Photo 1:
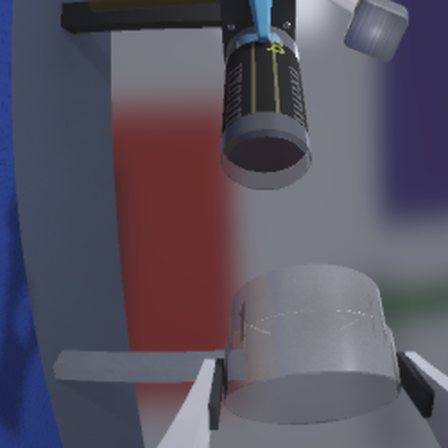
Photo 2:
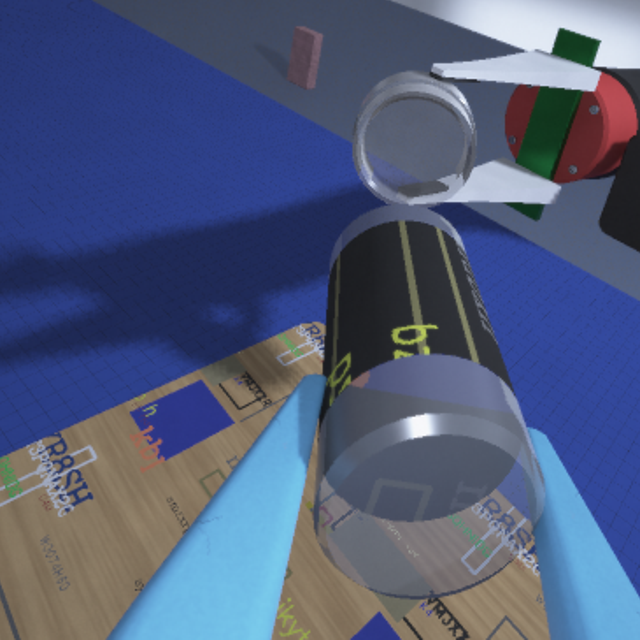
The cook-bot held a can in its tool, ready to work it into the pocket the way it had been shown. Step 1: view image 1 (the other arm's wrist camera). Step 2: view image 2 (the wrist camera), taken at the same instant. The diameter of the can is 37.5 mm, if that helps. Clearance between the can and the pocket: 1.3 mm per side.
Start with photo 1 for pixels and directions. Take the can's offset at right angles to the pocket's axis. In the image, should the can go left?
No

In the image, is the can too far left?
Yes

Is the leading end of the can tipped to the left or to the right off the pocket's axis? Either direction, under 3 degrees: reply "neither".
neither

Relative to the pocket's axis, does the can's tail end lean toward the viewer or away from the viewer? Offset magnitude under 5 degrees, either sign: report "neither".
Toward

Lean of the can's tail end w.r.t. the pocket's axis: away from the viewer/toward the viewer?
Toward

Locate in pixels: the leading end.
(266, 165)

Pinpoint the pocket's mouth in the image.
(305, 305)

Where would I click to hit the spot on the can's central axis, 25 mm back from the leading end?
(264, 122)

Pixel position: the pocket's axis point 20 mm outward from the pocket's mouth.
(301, 254)

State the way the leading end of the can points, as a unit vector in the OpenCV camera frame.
[0.00, 0.75, -0.66]

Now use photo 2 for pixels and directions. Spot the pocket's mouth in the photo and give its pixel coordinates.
(414, 151)

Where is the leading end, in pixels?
(398, 262)

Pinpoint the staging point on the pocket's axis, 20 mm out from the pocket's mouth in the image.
(413, 170)

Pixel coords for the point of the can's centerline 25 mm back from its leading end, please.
(405, 317)

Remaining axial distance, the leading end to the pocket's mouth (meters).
0.0652 m

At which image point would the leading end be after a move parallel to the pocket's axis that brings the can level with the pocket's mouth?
(404, 177)

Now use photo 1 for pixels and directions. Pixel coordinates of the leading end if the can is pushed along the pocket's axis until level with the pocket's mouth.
(270, 308)

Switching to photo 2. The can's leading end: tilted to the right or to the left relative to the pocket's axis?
Left
